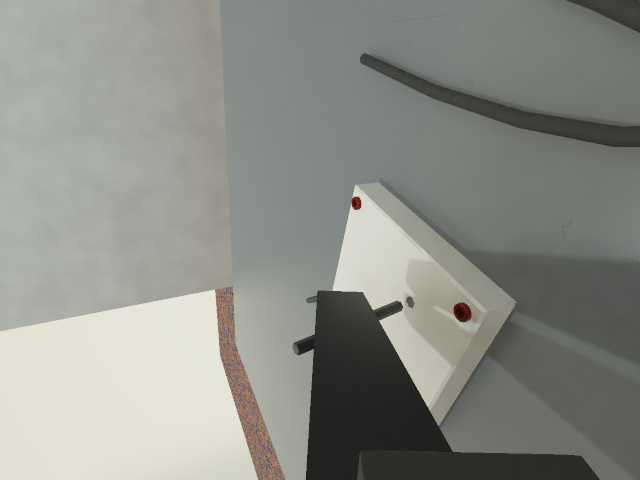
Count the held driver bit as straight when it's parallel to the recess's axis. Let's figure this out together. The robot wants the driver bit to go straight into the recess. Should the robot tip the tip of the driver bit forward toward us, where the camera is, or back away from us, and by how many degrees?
Forward toward us, 4.7 degrees.
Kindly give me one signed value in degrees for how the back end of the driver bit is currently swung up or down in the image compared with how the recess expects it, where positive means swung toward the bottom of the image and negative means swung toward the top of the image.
+6.0°
